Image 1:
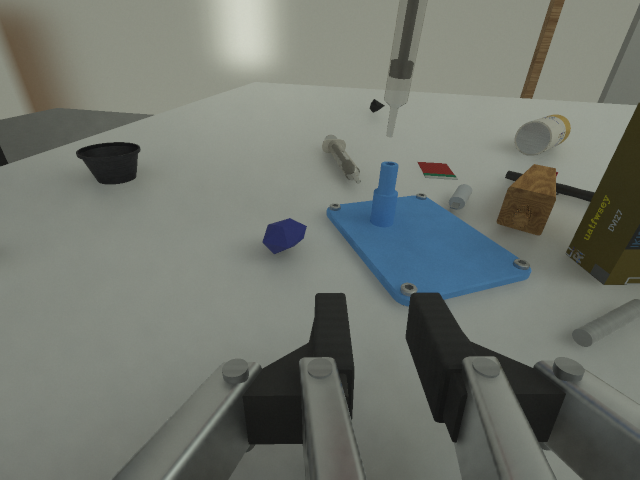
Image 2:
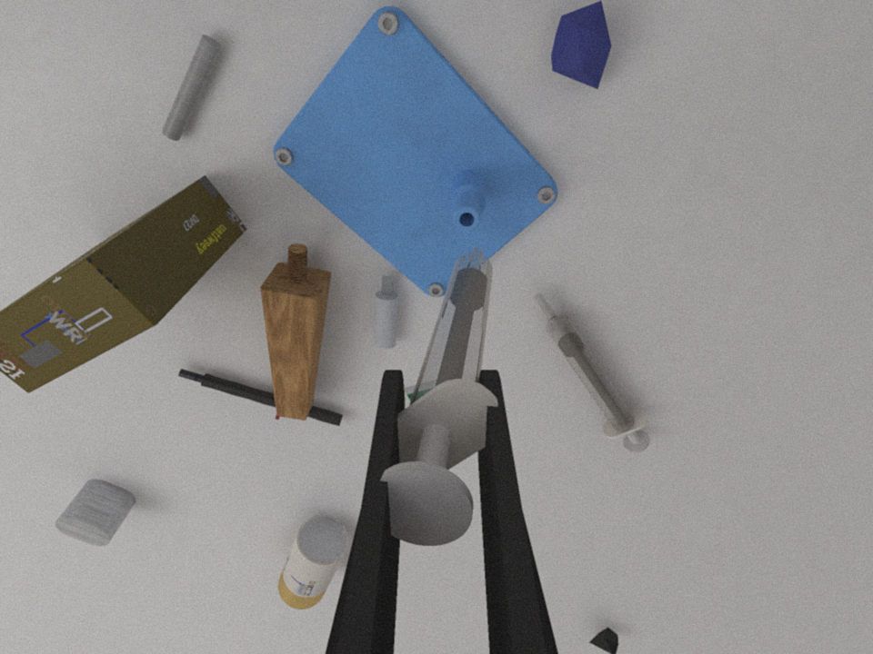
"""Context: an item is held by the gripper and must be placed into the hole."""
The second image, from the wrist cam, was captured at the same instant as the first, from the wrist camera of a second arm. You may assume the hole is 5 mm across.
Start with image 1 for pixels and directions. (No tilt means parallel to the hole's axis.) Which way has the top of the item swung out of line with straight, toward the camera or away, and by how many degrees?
Toward the camera, 8°
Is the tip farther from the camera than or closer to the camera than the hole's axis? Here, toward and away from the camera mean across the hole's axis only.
Farther
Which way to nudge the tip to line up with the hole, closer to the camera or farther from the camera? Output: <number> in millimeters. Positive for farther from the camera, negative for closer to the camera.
-7
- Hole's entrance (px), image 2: (466, 219)
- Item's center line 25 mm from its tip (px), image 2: (471, 280)
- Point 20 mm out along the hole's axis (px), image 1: (395, 123)
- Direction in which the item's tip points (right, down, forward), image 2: [0.14, -0.45, 0.88]
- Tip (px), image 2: (477, 252)
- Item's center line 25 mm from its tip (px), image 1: (398, 83)
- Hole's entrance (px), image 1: (390, 163)
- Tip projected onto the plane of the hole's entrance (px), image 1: (386, 159)
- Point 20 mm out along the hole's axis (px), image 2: (465, 245)
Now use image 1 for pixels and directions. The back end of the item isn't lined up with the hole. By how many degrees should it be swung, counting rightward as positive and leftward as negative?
-2°
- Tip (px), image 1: (389, 136)
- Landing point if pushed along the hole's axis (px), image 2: (477, 236)
